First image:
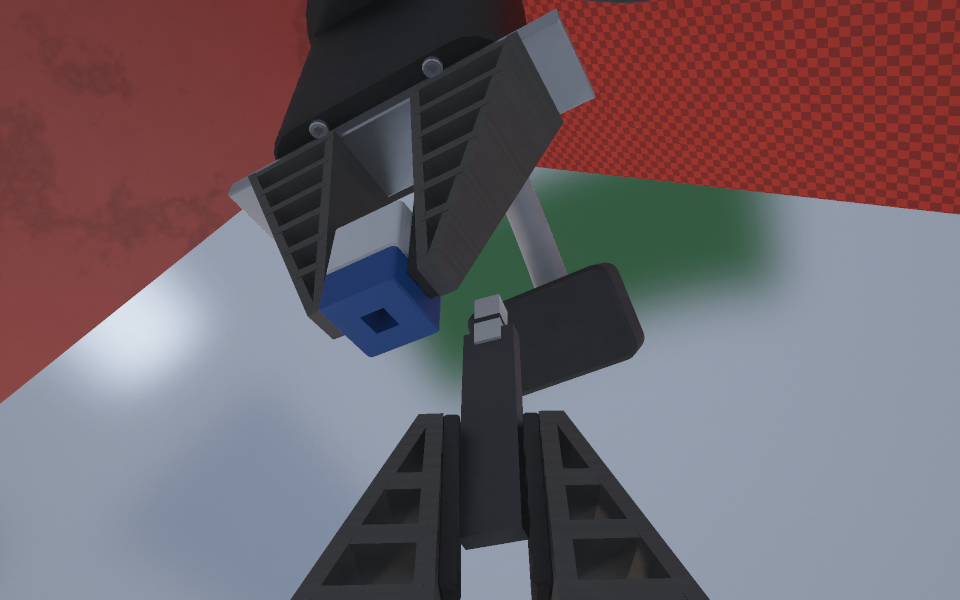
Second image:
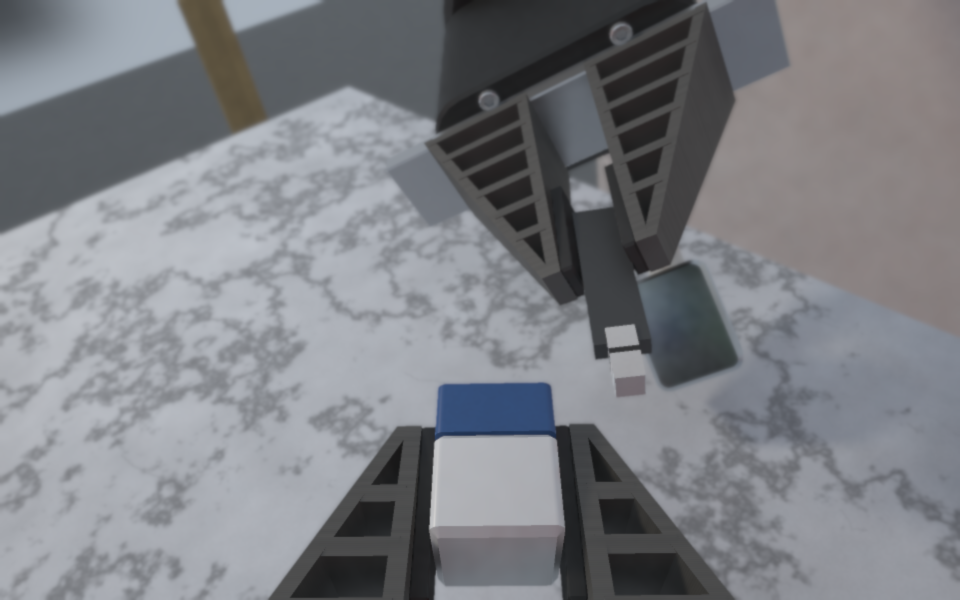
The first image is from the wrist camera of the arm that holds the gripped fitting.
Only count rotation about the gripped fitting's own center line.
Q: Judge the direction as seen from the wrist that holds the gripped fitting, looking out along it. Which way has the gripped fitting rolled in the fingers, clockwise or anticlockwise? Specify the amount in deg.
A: 18 deg anticlockwise
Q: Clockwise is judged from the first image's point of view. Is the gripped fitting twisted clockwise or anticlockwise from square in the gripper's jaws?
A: anticlockwise
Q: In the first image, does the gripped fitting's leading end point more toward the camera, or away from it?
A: away
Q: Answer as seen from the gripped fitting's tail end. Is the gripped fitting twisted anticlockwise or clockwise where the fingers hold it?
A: anticlockwise
